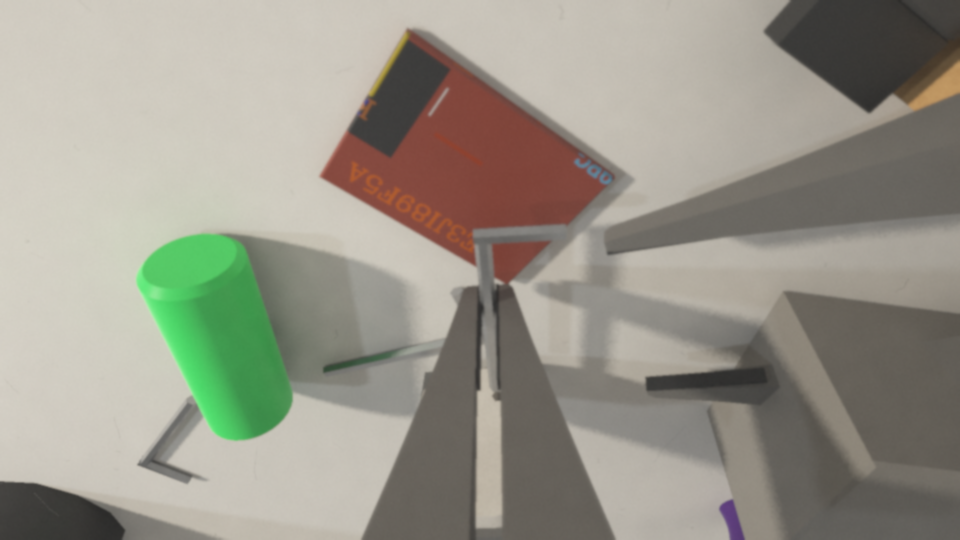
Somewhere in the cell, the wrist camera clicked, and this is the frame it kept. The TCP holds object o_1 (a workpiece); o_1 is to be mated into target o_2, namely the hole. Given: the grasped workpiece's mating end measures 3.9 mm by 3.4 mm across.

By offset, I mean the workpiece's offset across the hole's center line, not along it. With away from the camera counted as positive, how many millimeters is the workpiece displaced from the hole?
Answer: 0.9 mm

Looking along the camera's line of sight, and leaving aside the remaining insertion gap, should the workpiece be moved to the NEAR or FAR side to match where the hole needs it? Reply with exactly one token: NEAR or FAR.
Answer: NEAR

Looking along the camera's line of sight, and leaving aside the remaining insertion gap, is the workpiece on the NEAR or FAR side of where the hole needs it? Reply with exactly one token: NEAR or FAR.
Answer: FAR

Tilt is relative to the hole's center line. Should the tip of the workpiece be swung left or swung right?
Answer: It should be swung right.
